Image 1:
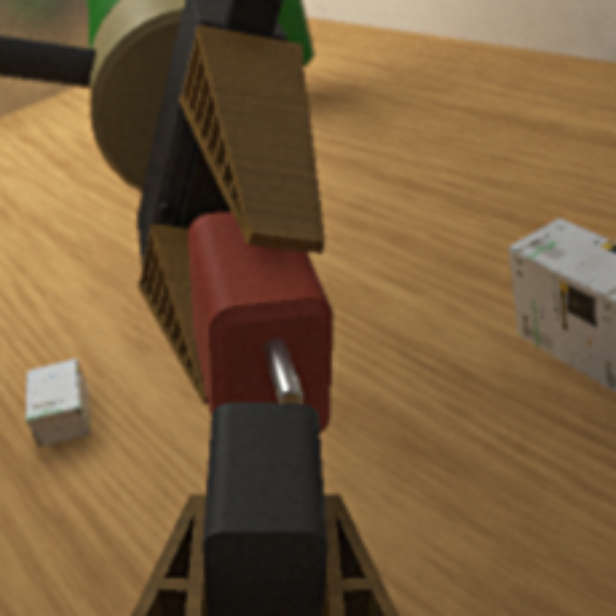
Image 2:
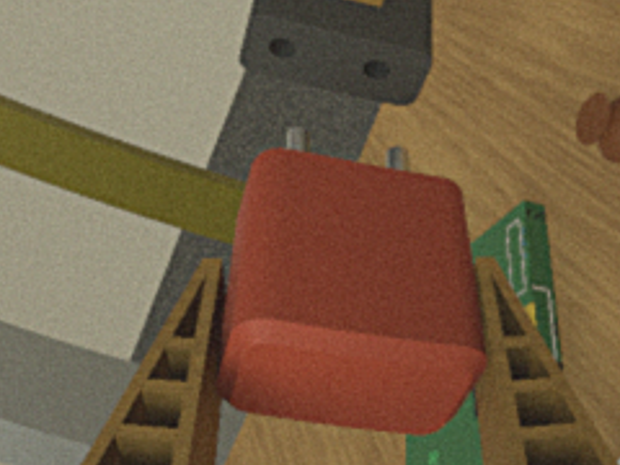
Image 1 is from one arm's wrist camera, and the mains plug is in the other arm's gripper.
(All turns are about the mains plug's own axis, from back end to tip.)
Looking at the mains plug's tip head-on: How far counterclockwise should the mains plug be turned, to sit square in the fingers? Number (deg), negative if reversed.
-15
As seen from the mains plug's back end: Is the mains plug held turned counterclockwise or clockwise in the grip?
clockwise
